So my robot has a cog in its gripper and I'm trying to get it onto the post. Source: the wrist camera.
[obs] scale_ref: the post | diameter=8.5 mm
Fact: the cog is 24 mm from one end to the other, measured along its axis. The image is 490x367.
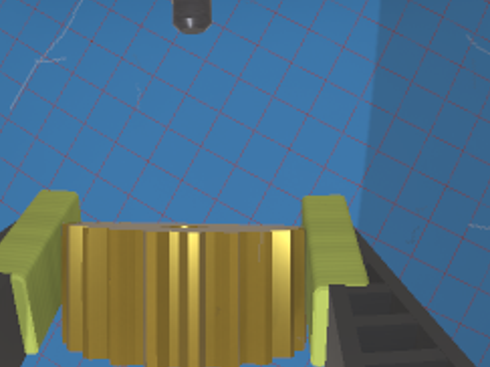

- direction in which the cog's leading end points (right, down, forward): [0.00, -0.97, 0.25]
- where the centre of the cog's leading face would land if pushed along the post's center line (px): (178, 33)
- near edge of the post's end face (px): (192, 27)
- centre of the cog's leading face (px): (184, 226)
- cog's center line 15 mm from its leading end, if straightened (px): (187, 299)
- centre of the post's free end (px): (192, 30)
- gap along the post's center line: 41 mm
